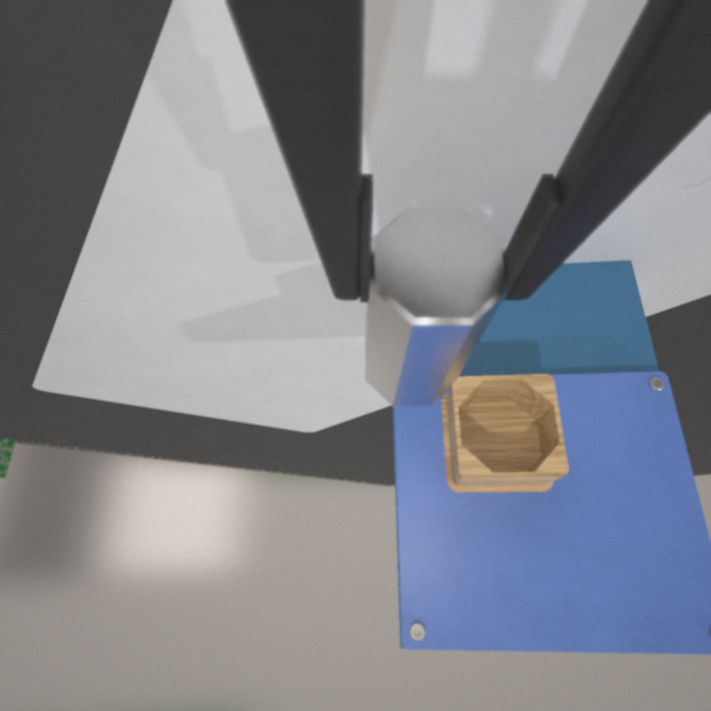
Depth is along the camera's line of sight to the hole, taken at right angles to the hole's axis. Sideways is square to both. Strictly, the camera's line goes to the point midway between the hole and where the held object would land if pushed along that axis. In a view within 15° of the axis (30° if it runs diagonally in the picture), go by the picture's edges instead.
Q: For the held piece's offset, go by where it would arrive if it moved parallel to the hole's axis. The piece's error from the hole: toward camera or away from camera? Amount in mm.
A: Away from camera, 7.9 mm.
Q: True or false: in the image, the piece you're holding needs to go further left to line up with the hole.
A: False
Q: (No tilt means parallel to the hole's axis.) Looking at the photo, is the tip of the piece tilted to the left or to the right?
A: To the left.
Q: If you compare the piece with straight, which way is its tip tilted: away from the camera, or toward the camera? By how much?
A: Toward the camera, 2 degrees
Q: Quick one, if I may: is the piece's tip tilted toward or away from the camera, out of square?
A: Toward
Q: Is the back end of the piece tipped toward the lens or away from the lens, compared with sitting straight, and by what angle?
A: Away from the lens, 2°
